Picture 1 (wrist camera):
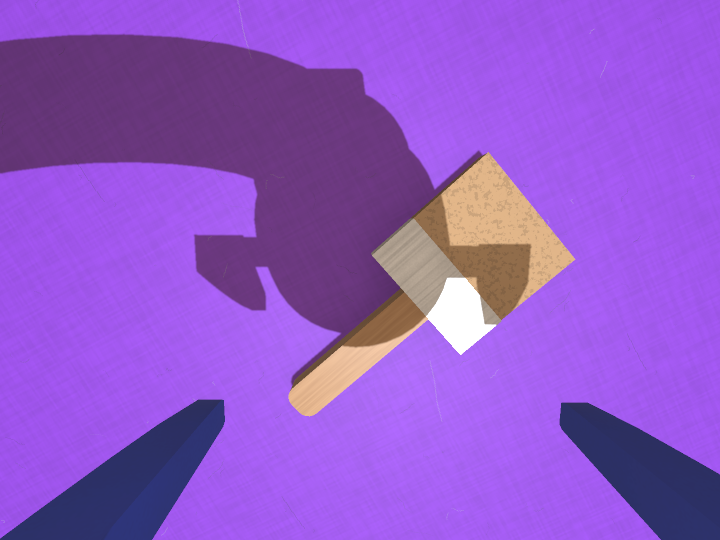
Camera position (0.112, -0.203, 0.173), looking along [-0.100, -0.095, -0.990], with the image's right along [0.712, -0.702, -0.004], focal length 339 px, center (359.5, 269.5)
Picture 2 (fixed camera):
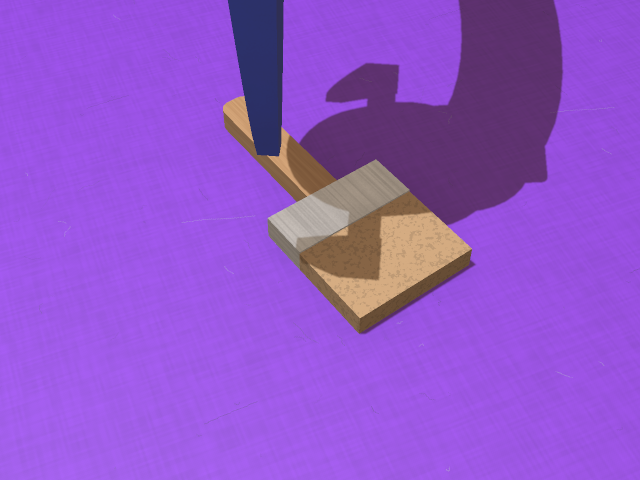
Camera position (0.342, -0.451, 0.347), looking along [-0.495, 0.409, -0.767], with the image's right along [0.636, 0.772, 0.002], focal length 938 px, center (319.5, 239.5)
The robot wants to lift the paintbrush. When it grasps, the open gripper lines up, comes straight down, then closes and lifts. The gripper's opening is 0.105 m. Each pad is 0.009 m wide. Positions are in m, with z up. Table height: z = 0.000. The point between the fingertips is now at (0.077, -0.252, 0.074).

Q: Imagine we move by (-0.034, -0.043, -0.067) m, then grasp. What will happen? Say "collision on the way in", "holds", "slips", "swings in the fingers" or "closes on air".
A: closes on air
